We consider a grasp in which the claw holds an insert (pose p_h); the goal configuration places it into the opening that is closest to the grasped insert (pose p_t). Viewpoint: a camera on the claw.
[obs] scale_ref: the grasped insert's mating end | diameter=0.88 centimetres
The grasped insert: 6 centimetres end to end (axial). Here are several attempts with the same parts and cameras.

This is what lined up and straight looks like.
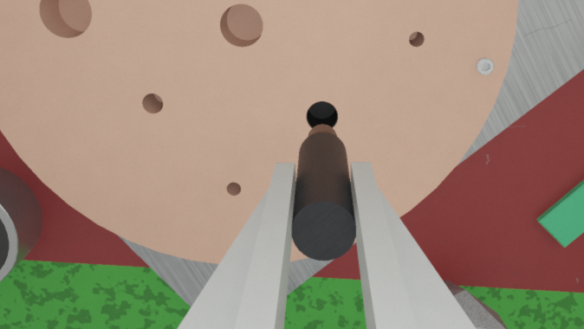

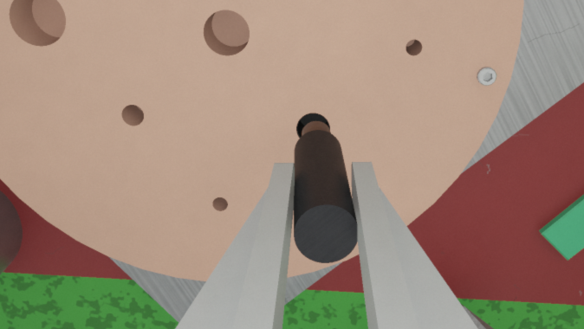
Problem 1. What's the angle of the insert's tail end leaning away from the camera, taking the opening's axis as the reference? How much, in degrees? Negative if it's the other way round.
0
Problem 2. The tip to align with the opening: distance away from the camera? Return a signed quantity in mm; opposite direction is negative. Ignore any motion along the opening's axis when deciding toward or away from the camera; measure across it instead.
2.0
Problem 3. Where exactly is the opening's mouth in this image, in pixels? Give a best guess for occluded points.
x=313, y=129
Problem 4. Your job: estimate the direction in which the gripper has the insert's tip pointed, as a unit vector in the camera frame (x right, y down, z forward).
[-0.03, -0.27, 0.96]

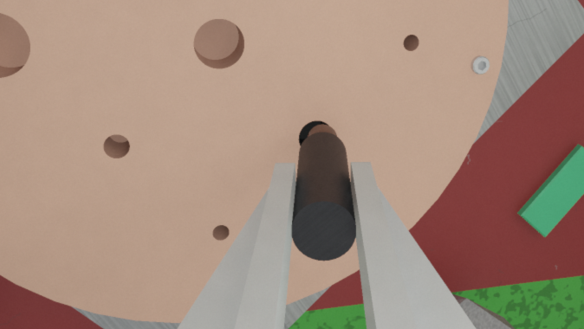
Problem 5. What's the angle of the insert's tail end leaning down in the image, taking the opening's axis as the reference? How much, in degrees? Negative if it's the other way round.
0
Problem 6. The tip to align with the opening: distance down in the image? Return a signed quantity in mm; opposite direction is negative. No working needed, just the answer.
0.2
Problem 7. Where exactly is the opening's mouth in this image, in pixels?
x=316, y=137
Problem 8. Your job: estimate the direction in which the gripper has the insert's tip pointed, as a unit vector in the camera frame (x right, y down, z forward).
[0.01, -0.24, 0.97]
